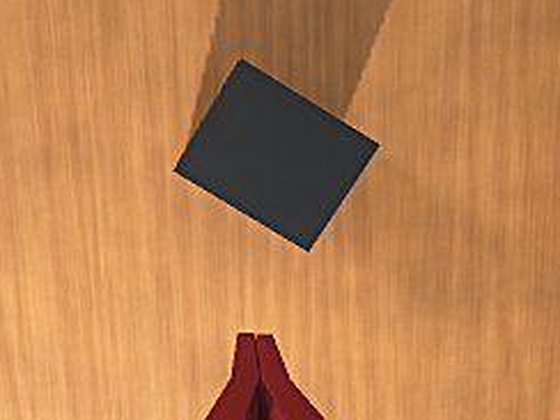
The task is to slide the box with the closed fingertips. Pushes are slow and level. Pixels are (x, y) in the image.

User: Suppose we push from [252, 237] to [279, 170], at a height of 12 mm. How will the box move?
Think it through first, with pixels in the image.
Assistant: In the image, it goes mostly up.
The center of mass is at [268, 146]. Projected to the push's height, it's at [264, 140].
The push's line passes right of the center of mass.
Pushing up, right of the center of mass, turns it counterclockwise.
Answer: It slides, and turns counterclockwise by about 30° (seen from above).
